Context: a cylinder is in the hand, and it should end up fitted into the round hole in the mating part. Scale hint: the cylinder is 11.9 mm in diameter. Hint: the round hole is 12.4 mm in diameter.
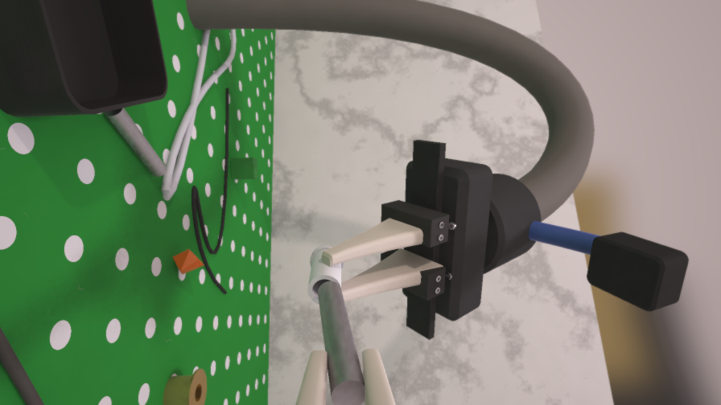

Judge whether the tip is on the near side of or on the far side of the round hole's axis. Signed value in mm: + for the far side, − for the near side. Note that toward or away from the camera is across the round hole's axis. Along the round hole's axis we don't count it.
-1.1
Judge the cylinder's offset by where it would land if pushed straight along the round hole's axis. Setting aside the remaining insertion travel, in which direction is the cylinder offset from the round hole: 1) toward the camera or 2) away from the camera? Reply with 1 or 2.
1
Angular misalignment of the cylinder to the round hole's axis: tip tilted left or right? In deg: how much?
left, 7°
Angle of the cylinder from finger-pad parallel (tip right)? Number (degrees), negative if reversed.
-7
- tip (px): (329, 291)
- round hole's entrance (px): (324, 290)
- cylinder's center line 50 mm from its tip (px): (342, 357)
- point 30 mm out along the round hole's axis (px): (321, 324)
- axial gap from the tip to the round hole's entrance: 3.3 mm
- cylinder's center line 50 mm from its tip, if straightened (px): (325, 357)
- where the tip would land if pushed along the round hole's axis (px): (329, 288)
